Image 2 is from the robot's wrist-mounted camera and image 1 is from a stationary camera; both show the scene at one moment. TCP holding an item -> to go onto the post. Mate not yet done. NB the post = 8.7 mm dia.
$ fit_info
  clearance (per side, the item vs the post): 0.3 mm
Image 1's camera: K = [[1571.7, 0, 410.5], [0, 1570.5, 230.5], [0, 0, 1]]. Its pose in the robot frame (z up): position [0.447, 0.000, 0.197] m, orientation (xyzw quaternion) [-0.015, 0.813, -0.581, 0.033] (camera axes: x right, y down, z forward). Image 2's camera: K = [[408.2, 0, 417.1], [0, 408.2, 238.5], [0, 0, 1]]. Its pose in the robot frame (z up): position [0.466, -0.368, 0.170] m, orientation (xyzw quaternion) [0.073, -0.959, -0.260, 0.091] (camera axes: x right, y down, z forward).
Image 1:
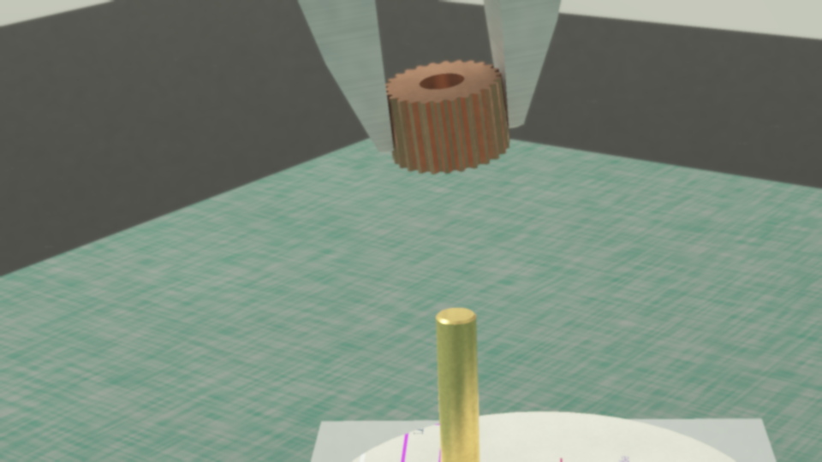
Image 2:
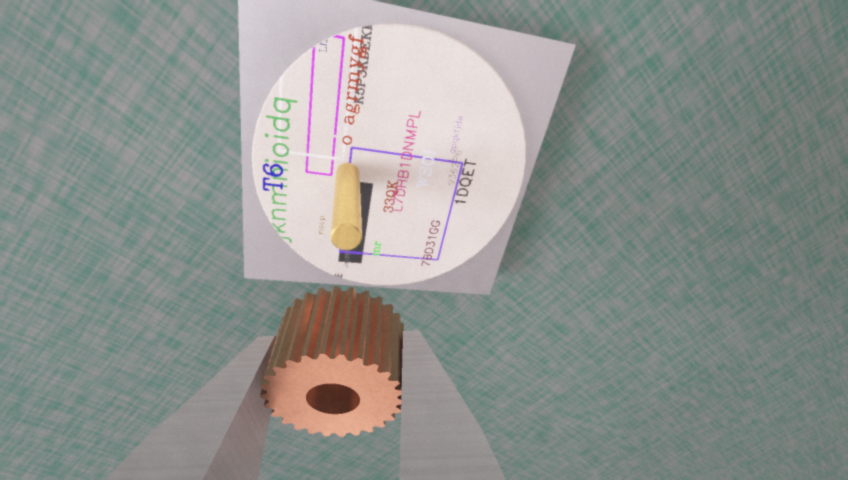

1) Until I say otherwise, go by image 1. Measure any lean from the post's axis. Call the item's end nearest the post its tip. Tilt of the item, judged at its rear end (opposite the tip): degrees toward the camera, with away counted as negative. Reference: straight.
6°

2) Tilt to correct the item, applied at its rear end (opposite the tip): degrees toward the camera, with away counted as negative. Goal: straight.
-6°

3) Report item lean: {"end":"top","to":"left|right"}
{"end":"top","to":"left"}

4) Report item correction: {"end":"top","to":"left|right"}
{"end":"top","to":"right"}
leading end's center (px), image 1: x=451, y=150
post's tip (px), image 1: x=456, y=314
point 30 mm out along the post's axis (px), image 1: x=452, y=179
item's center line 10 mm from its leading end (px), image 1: x=445, y=105
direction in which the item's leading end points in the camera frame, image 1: [0.14, 0.90, 0.42]
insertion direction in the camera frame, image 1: [0.04, 0.95, 0.32]
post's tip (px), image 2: x=346, y=238
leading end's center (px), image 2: x=344, y=330
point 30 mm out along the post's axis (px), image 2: x=344, y=309
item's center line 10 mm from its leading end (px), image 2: x=337, y=373
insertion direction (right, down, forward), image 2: [-0.14, -0.51, 0.85]
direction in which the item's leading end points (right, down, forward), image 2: [-0.02, -0.59, 0.81]
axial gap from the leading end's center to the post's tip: 36 mm
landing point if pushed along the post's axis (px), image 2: x=346, y=238
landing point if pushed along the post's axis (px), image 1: x=456, y=314
